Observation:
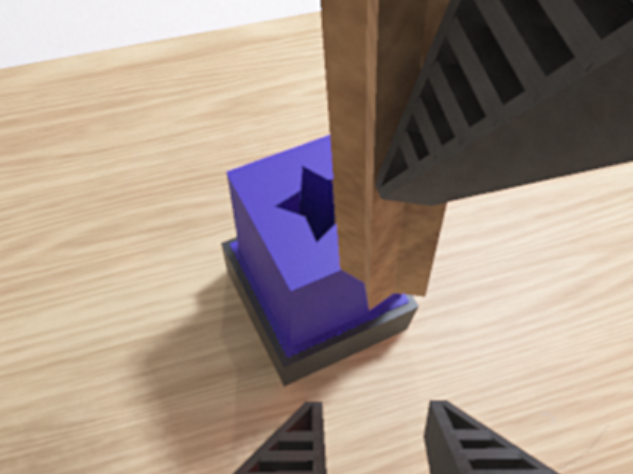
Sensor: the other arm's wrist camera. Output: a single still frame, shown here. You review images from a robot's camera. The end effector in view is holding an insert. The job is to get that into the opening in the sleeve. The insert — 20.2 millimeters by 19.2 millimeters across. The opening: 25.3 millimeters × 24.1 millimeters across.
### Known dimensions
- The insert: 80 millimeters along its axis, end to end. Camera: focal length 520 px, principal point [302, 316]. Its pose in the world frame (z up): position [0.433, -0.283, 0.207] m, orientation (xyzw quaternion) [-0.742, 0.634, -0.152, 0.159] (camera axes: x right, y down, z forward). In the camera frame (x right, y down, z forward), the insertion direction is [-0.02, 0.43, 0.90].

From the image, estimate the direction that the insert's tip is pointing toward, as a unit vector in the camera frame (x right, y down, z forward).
[0.10, 0.43, 0.90]

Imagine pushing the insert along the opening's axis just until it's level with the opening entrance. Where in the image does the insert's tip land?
[380, 289]

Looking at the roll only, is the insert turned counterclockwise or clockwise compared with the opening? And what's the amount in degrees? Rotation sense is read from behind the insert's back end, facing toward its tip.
15 deg clockwise

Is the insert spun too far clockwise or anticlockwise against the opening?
clockwise

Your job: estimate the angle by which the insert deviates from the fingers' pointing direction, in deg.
29

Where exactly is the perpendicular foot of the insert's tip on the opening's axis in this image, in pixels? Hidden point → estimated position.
[326, 179]

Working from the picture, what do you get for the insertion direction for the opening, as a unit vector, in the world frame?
[0.00, 0.00, -1.00]

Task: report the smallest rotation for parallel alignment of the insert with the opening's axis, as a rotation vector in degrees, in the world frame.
[7, 1, 0]

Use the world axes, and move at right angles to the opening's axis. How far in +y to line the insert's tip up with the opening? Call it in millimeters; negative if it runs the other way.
+16.7

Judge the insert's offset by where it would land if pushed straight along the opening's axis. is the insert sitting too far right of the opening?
yes

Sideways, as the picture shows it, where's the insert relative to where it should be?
Too far right

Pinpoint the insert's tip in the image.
[386, 271]

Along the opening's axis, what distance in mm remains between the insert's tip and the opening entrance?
8.5 mm

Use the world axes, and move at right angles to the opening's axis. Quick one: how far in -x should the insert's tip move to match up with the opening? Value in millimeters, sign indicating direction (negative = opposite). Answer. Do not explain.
-23.7

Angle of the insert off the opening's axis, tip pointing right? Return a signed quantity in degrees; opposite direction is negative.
+7

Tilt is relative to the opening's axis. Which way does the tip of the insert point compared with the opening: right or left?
Right

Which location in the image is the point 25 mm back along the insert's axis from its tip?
[392, 201]

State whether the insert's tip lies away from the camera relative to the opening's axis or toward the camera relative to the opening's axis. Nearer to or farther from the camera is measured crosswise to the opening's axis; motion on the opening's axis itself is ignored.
toward

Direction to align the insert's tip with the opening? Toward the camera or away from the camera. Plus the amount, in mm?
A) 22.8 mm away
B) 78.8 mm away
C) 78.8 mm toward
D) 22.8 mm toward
A

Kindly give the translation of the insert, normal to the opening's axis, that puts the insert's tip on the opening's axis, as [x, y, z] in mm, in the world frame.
[23.7, 16.7, 0.0]

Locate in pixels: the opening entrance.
[324, 201]
